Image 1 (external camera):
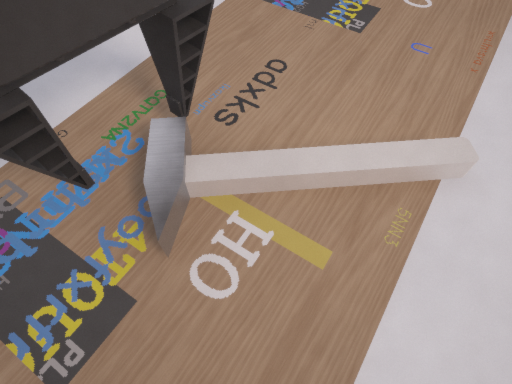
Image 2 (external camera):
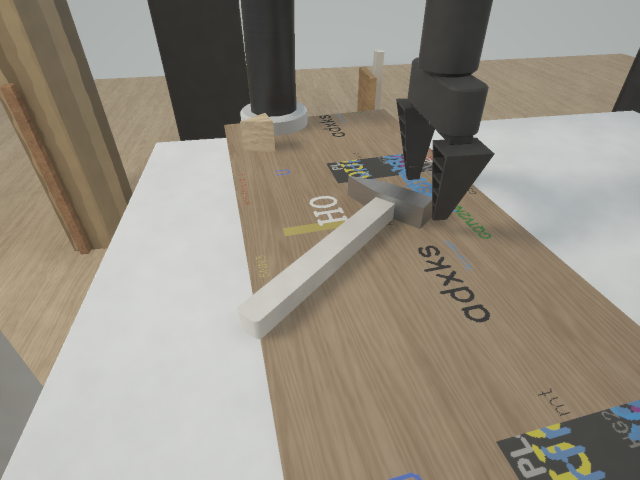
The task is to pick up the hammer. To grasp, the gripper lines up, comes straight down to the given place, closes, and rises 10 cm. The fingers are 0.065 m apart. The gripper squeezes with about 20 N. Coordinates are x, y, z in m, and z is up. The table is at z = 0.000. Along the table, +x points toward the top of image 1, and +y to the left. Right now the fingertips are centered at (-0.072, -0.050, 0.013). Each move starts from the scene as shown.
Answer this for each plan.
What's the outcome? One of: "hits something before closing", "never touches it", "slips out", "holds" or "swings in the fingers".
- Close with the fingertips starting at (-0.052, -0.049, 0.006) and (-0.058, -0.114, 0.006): holds
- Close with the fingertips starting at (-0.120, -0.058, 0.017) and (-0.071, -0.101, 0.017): holds
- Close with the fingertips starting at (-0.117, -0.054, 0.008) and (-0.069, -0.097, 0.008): holds
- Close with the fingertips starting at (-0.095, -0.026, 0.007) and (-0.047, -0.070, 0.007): slips out
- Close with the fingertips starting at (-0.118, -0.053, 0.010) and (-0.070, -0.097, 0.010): holds
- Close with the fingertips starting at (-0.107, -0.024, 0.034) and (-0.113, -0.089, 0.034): never touches it
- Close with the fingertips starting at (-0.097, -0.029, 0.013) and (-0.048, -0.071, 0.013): slips out
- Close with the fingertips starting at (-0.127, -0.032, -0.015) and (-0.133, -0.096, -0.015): hits something before closing
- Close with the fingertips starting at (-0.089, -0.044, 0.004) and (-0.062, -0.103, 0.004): holds
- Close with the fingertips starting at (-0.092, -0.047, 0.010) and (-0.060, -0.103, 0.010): holds
